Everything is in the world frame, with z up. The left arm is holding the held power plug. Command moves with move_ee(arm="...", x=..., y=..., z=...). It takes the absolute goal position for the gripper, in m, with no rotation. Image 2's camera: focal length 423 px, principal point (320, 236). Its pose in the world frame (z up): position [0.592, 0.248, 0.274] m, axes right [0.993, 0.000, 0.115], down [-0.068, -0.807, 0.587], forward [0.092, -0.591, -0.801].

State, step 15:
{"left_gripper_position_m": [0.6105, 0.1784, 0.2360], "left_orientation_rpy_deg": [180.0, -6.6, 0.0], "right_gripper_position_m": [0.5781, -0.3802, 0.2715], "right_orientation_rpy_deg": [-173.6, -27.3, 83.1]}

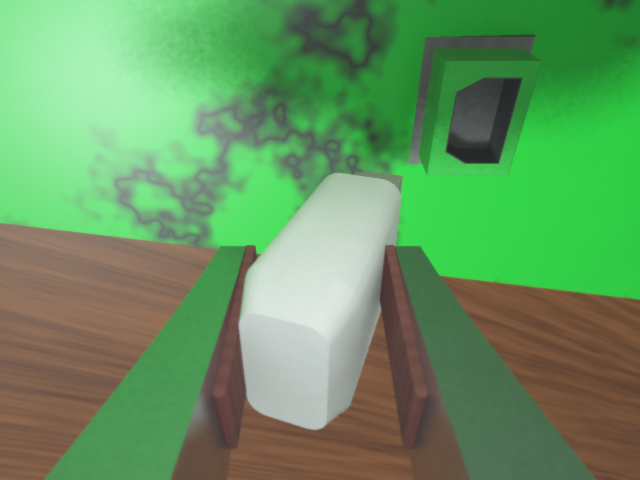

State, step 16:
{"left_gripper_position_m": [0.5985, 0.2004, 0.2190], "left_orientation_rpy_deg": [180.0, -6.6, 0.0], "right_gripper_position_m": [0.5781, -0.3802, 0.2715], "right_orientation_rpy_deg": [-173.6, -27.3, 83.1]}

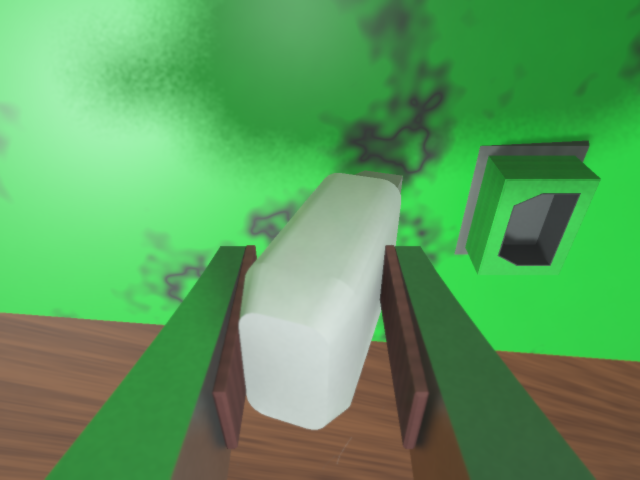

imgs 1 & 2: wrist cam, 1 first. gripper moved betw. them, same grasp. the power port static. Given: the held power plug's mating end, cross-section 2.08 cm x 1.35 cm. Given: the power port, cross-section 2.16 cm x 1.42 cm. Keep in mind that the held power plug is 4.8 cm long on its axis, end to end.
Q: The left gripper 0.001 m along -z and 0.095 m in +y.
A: move_ee(arm="left", x=0.5985, y=0.2954, z=0.2180)
